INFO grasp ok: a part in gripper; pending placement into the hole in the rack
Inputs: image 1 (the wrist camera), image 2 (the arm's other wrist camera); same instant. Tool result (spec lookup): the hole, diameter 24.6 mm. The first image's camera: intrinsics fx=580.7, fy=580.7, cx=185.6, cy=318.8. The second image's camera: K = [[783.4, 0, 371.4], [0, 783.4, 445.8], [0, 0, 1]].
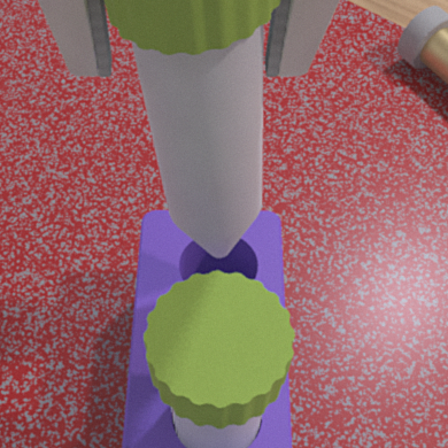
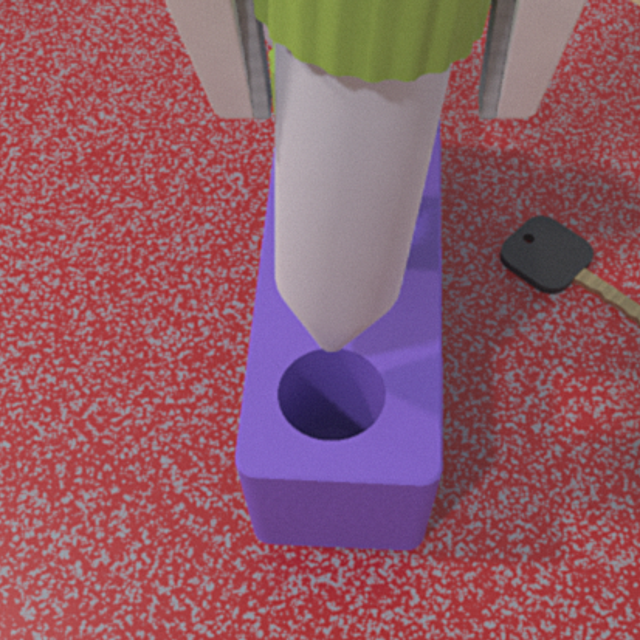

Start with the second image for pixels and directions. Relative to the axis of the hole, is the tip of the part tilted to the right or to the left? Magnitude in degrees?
4.1 degrees left
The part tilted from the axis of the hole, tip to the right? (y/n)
No
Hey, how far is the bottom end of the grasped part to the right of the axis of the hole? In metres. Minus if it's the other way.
0.000
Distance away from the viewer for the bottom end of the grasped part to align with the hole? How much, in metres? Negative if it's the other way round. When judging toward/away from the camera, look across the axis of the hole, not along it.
-0.004
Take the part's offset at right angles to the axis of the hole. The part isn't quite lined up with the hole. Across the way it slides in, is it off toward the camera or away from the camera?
away
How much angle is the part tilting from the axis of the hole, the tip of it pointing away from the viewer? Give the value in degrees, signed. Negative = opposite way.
0.5
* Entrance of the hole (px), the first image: (218, 264)
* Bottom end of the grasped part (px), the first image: (219, 249)
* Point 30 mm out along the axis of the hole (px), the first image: (219, 203)
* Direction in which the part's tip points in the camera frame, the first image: [0.11, 0.46, 0.88]
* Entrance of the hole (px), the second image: (331, 393)
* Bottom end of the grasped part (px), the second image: (331, 340)
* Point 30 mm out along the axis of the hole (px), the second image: (330, 313)
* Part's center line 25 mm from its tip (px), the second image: (340, 263)
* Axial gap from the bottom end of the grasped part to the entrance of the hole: 0.015 m
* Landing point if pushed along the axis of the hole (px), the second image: (331, 377)
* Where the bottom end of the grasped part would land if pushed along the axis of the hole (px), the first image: (218, 276)
